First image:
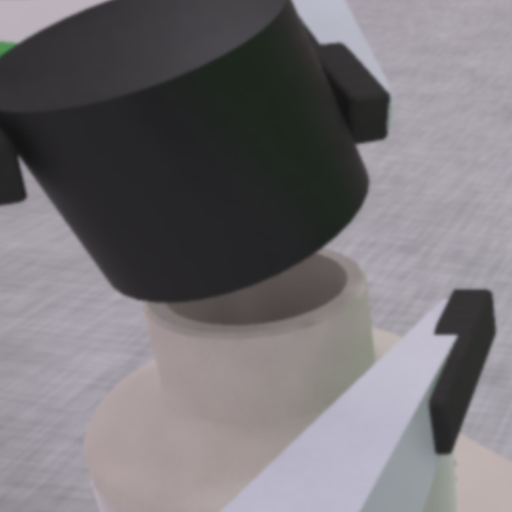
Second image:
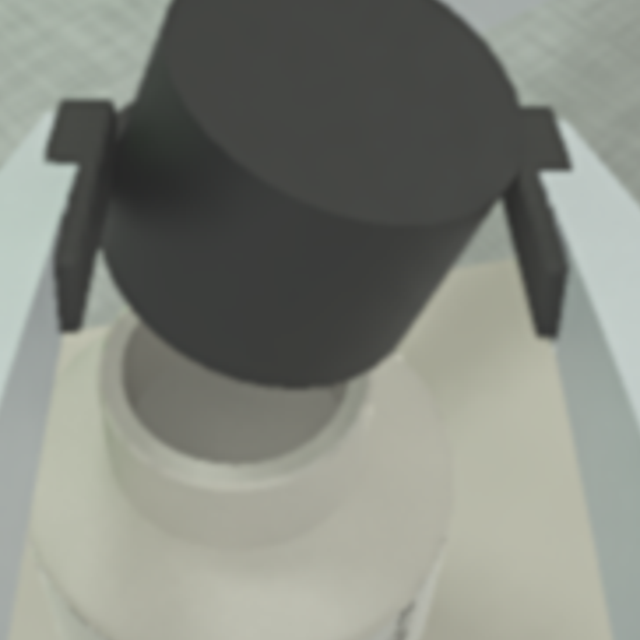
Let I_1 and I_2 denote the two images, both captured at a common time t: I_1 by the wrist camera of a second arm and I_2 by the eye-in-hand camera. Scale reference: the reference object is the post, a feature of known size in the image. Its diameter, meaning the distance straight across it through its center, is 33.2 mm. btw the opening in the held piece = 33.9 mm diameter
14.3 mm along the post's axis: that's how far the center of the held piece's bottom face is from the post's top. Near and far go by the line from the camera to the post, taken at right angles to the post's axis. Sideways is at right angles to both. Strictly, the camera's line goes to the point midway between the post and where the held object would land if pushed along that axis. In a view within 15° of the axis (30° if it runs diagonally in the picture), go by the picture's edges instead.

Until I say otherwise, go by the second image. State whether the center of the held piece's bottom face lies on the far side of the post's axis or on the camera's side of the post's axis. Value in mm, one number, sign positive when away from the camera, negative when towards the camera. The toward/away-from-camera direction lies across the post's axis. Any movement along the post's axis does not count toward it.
6.6
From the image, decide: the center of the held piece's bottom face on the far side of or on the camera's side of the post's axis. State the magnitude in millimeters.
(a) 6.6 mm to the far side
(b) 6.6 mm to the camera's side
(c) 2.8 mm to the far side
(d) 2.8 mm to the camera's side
a
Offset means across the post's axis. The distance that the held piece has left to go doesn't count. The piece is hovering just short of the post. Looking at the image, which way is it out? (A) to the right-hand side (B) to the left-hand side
A
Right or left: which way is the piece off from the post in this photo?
It's off to the right.
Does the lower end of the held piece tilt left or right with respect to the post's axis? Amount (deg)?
18 degrees left
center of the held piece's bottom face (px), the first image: (241, 219)
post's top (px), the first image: (258, 284)
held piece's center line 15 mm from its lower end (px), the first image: (190, 129)
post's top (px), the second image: (235, 366)
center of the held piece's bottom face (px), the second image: (261, 247)
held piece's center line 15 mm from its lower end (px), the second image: (305, 161)
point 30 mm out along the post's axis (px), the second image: (231, 199)
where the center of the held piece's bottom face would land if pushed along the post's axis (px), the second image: (260, 321)
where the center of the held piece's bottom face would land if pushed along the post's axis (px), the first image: (255, 305)
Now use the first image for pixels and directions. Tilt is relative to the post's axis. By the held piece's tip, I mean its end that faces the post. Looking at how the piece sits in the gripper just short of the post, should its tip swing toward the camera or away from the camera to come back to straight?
Its tip should swing 6° toward the camera.
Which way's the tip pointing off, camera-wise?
Away from the camera.
